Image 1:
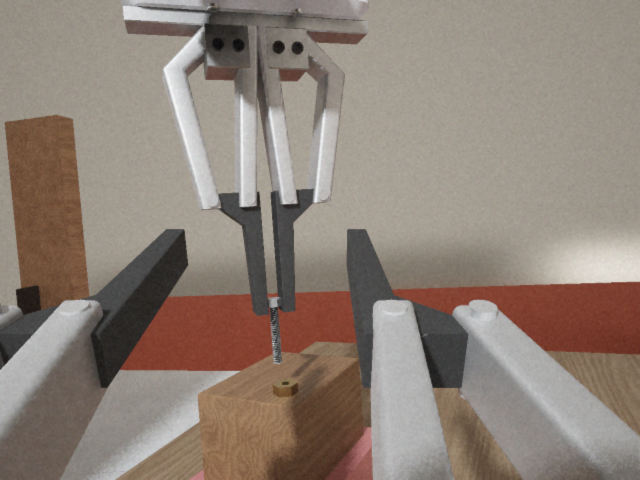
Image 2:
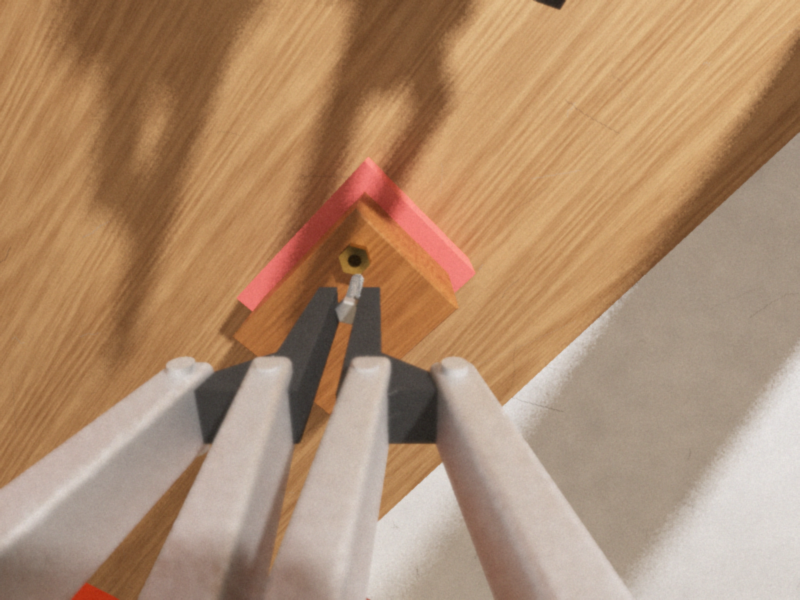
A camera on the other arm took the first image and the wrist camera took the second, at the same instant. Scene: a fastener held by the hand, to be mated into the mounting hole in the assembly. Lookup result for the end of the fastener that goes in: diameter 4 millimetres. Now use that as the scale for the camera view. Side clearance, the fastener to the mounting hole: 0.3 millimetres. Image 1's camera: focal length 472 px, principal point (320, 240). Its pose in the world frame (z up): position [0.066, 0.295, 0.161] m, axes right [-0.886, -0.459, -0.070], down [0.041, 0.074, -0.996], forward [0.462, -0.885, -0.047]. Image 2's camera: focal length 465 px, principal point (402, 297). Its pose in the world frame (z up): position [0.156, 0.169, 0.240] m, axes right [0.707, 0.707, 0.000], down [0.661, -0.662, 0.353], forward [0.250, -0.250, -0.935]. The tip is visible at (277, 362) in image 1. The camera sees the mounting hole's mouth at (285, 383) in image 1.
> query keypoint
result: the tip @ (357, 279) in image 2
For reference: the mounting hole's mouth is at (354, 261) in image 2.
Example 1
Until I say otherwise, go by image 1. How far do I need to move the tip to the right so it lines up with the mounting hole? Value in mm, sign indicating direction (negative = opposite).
2.4
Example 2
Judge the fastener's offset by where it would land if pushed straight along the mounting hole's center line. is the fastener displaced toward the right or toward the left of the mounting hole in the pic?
toward the left
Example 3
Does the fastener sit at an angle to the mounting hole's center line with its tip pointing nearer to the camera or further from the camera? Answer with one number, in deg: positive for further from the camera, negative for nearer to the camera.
0
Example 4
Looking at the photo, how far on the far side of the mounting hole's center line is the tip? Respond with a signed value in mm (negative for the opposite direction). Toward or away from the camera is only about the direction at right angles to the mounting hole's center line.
3.3
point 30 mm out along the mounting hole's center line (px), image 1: (279, 314)
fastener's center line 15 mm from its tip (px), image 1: (275, 328)
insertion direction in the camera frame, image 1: [0.07, 1.00, 0.05]
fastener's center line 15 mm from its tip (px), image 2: (352, 295)
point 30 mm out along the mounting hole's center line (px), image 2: (343, 291)
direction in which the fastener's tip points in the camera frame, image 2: [0.00, -0.35, 0.94]
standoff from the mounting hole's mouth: 8.3 mm
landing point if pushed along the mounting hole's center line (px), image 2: (359, 271)
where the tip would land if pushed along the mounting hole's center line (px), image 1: (279, 381)
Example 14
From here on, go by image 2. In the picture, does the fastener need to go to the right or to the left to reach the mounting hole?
It needs to go to the left.
